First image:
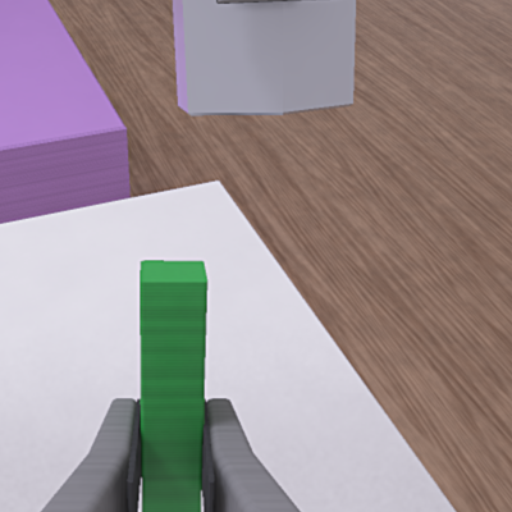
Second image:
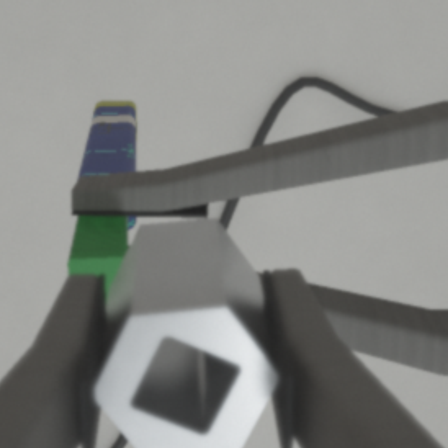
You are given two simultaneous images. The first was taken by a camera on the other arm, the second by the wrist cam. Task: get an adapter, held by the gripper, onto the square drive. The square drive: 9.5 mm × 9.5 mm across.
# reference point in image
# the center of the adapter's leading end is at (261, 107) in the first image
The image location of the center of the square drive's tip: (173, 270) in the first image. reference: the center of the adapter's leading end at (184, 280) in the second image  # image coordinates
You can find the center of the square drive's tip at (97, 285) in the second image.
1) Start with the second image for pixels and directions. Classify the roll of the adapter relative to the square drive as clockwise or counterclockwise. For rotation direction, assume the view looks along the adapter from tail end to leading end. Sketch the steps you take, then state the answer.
Across its leading end, its midline runs from (124, 255) to (242, 305)
Matched to the square drive, that would run from (119, 282) to (248, 279)
So it's rolled about 26° clockwise
So: Clockwise

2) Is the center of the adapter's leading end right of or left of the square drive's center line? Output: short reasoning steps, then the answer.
Leading end at (184, 280), square drive at (97, 285)
Gap along the axis ≈ 24.7 mm
Pushed straight on, it lands at (176, 227)
Its miss has a component of 79.7 px right
Scale that way ≈ 6.02 px/mm
Offset = 79.7 / 6.02 = 13.2 mm
So: Right

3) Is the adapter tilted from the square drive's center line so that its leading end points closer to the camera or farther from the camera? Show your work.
If it were straight, the adapter would be seen about 21° from end-on
It's seen about 25° from end-on
Its tail end leans 25 - 21 = 4° farther from the camera, so its leading end points closer to the camera
So: Closer

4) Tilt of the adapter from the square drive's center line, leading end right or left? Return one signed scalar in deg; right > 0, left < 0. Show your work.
Leading end at (184, 280)
20 mm back along its center line: (185, 351)
If it were straight, that would be at (192, 340)
The difference has a component of 7.0 px left
At about 8.36 px/mm, that's 7.0 / 8.36 = 0.8 mm
Its tail end leans asin(0.8 / 20) = 2° that way, so its leading end points right
So: 2

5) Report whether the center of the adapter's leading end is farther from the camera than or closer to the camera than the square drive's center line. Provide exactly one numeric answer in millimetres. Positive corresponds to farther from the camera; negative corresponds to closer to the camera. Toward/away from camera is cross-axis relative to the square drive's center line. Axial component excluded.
-10.0
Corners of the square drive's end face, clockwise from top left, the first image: (140, 260), (203, 260), (208, 282), (139, 282)
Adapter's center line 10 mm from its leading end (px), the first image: (260, 13)
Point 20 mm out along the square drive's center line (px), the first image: (174, 129)
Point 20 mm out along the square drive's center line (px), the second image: (91, 335)
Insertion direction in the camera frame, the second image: [-0.09, -0.19, 0.98]
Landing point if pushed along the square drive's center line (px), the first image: (250, 306)
